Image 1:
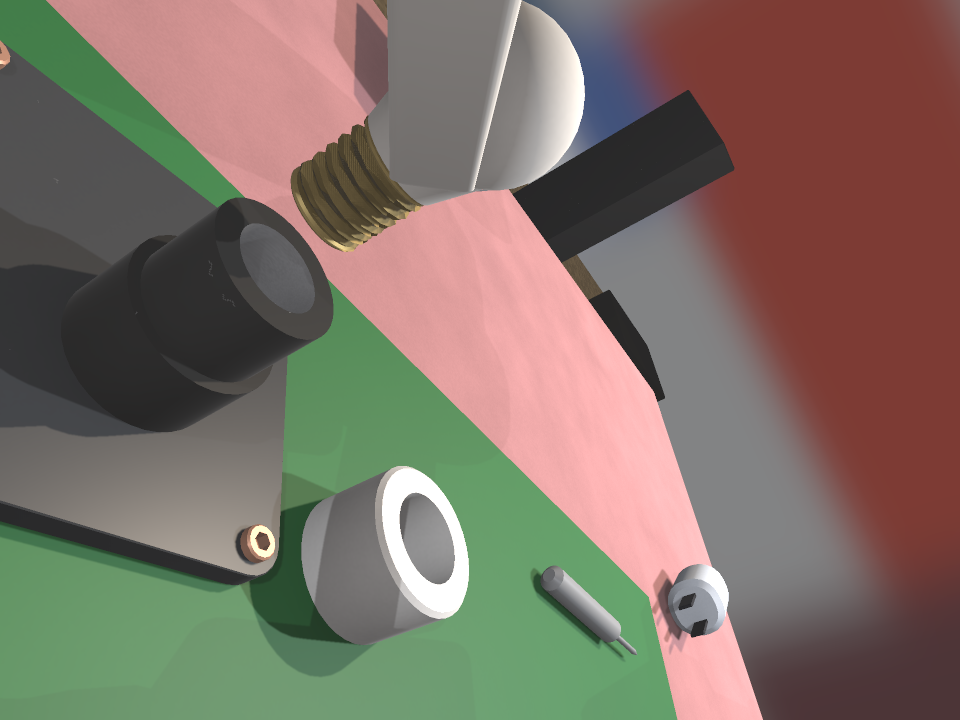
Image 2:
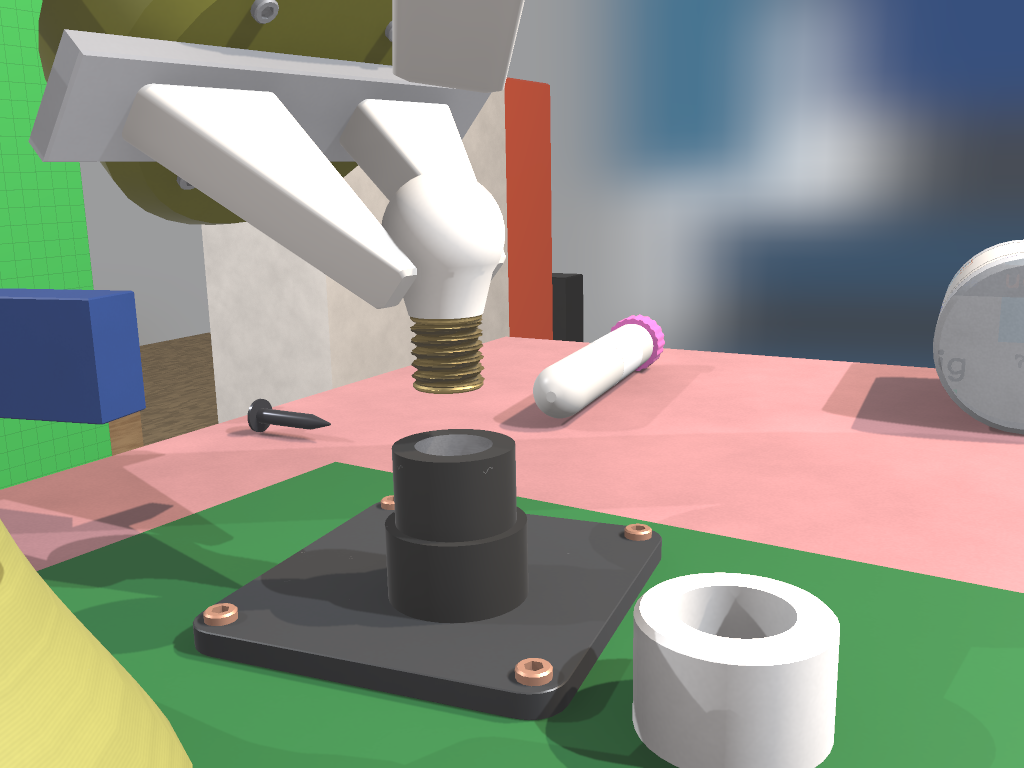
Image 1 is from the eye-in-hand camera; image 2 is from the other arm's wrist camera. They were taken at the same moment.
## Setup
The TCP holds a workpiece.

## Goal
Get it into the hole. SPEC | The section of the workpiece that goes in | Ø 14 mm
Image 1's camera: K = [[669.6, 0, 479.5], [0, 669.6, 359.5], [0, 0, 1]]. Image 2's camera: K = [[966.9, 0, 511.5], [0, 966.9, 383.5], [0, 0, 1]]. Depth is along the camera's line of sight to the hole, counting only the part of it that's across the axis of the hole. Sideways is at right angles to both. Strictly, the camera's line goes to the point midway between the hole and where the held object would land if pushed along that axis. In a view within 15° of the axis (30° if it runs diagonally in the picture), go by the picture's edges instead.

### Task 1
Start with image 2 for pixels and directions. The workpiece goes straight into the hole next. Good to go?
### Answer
No. Shift the workpiece 0.6 mm right and 3.6 mm to the near side. Then push it straight in.
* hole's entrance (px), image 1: (279, 268)
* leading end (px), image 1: (323, 210)
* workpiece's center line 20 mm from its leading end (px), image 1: (438, 135)
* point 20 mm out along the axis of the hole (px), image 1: (386, 199)
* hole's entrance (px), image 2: (453, 444)
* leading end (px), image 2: (448, 386)
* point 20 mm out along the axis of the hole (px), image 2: (450, 340)
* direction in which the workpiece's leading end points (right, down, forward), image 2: [0.02, 0.98, 0.21]
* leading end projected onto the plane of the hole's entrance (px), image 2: (450, 439)
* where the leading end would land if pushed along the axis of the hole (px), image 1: (269, 246)
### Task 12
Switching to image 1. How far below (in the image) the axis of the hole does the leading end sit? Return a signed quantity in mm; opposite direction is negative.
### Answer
-3.4
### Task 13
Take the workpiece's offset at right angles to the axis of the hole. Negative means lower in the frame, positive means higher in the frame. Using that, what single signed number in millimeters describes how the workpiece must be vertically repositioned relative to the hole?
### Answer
-3.4 mm
